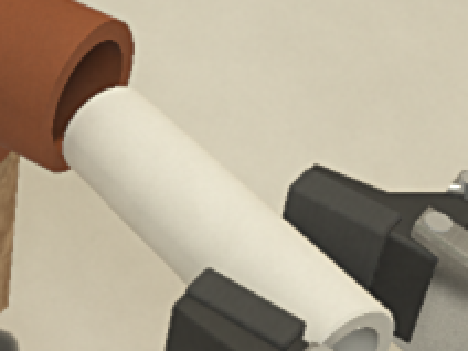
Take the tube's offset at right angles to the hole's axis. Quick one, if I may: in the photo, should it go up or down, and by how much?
Up, 4.7 mm

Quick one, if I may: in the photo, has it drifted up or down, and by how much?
Down, 4.7 mm

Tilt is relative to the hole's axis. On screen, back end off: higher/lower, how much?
Lower, 13.3°

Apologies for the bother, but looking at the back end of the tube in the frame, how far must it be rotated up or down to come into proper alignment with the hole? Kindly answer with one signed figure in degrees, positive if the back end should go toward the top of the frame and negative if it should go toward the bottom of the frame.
+13.3°

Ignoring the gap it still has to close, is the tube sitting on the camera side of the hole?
No

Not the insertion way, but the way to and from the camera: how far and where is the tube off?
3.6 mm too far from the camera

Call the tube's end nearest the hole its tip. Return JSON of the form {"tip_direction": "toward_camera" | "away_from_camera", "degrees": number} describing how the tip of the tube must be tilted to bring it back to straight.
{"tip_direction": "toward_camera", "degrees": 18.6}
